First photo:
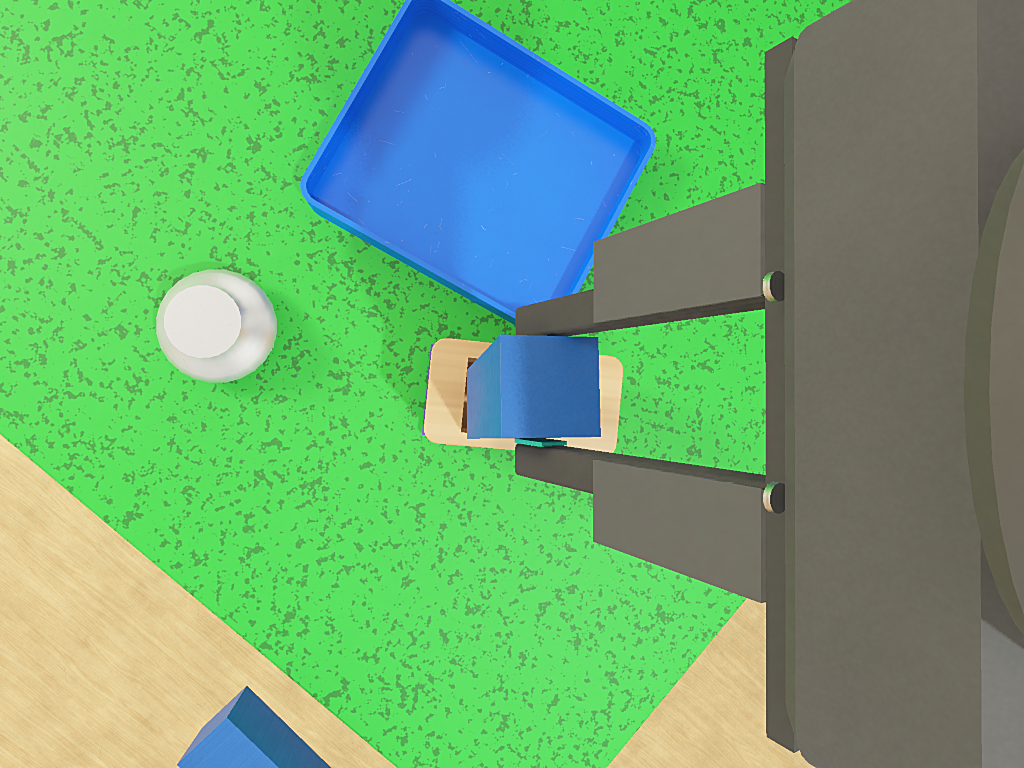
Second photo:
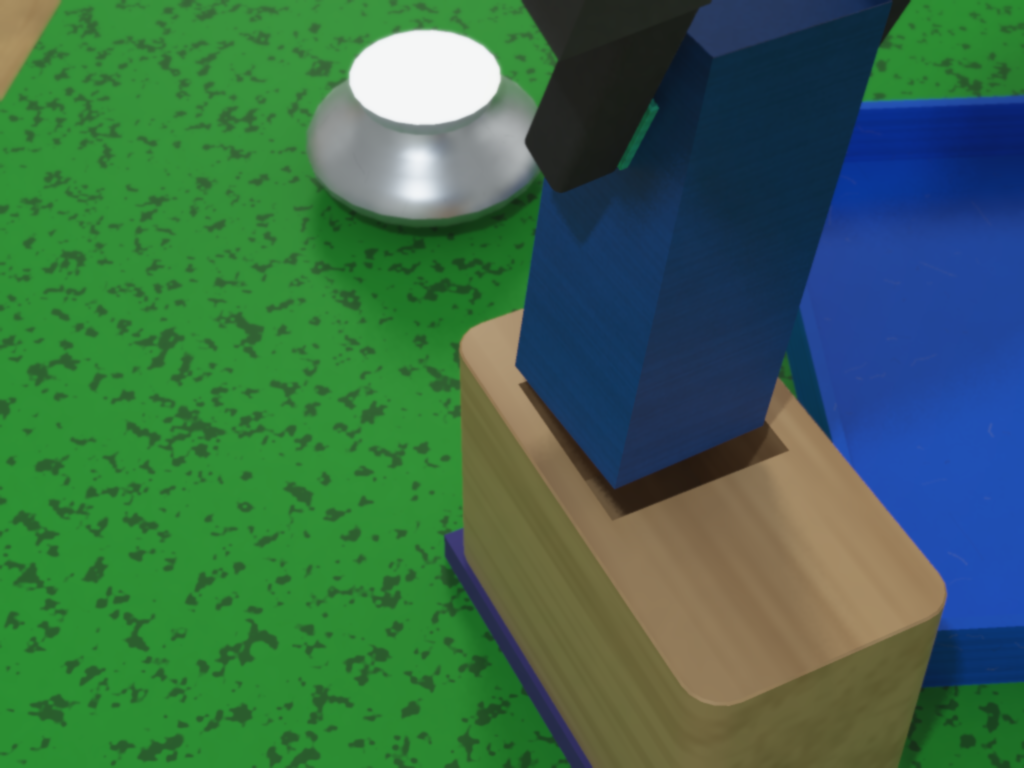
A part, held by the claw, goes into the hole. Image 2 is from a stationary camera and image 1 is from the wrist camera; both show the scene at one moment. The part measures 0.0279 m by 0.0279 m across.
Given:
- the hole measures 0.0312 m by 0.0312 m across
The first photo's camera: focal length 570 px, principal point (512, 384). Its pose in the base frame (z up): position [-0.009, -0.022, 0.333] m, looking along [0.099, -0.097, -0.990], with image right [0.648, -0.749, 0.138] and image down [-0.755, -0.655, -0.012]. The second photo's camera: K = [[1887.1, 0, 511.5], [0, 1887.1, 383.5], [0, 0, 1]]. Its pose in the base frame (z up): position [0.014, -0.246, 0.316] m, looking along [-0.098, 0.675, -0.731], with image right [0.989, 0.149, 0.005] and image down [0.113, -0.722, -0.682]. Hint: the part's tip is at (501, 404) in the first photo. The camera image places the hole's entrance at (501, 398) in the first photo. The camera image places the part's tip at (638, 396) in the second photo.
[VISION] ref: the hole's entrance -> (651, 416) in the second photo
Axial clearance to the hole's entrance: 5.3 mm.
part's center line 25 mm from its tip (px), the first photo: (512, 400)
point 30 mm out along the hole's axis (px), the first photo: (511, 399)
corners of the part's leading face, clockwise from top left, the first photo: (466, 369), (533, 370), (534, 438), (467, 438)
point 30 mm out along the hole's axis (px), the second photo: (663, 278)
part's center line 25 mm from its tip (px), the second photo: (664, 280)
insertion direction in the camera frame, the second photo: [-0.01, 0.68, 0.73]
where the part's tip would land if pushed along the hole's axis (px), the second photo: (636, 418)
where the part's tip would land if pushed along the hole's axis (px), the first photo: (499, 403)
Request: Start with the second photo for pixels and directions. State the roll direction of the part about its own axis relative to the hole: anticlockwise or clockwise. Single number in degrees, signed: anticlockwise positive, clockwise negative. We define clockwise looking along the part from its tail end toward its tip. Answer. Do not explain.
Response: 5
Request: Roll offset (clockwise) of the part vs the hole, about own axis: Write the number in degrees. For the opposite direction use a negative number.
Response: -5
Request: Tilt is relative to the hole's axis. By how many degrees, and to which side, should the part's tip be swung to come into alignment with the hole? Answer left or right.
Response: 6 degrees, right
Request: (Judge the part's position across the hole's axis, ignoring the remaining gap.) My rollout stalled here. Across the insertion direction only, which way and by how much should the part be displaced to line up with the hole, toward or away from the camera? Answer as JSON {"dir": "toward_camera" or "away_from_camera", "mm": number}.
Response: {"dir": "away_from_camera", "mm": 0.7}
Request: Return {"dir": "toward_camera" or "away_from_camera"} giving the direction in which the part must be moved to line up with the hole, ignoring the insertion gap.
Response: {"dir": "away_from_camera"}
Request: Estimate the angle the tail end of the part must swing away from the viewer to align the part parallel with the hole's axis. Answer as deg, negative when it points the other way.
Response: -1
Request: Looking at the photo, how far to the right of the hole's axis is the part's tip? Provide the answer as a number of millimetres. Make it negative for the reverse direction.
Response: -2.4
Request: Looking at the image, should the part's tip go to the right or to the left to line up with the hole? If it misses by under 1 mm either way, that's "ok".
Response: right
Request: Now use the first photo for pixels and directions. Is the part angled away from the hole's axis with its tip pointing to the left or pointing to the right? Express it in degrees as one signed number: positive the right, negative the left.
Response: -3
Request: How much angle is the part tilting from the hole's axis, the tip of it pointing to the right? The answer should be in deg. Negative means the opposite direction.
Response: -3
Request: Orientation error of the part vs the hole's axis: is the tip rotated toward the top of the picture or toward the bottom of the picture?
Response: down
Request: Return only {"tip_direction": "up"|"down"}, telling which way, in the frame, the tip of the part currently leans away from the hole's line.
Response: {"tip_direction": "down"}
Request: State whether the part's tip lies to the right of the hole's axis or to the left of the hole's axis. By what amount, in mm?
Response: 0.9 mm left
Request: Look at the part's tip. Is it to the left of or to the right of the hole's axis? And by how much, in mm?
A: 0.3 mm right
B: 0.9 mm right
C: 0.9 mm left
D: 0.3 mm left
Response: C
